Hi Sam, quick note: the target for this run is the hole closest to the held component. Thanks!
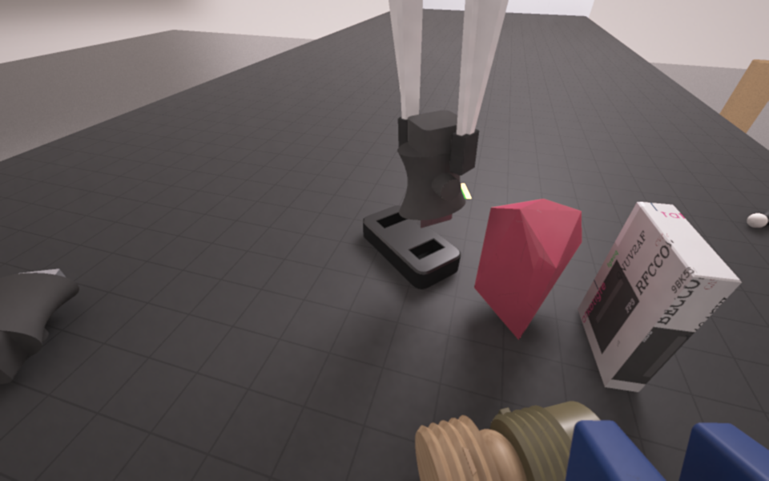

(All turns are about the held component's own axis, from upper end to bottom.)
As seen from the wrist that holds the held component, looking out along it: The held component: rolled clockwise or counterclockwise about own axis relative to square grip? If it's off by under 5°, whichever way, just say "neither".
clockwise
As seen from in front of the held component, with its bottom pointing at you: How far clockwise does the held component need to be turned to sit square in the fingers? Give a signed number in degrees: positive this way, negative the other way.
23
